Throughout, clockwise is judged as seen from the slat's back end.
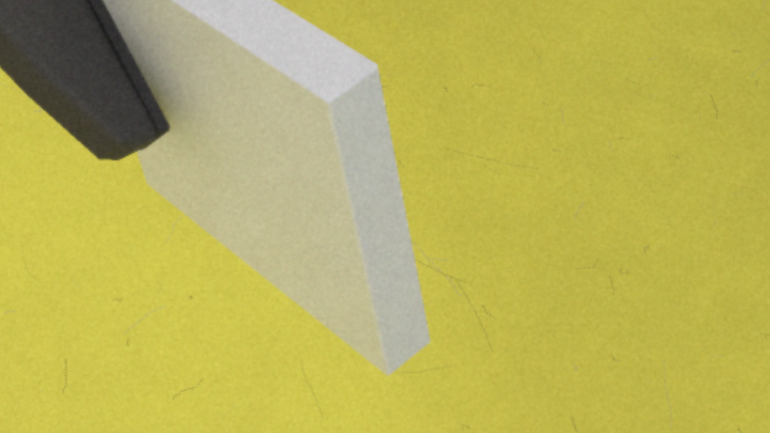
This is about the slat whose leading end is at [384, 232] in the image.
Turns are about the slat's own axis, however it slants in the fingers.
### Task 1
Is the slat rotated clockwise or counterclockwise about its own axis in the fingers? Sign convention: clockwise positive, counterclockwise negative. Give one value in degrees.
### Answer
11
